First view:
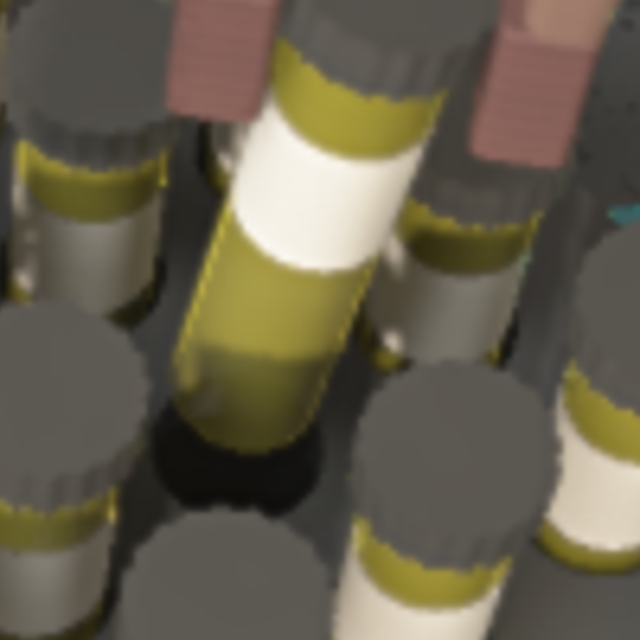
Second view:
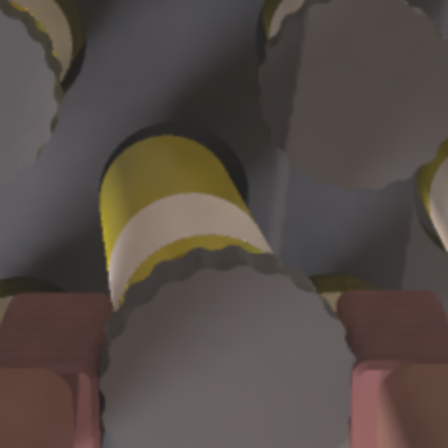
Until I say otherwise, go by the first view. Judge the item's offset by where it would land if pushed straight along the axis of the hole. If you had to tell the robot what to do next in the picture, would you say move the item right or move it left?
I'd say move it right.
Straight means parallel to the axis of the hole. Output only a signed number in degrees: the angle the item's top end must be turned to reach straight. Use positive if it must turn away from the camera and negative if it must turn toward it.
-2
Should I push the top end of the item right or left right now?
Left
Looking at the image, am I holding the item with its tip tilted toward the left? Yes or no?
Yes
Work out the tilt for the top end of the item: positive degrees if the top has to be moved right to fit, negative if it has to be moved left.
-6°
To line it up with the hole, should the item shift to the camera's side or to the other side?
the camera's side
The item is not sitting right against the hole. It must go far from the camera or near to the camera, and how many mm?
Near to the camera, by 2 mm.
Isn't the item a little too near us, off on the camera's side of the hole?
No
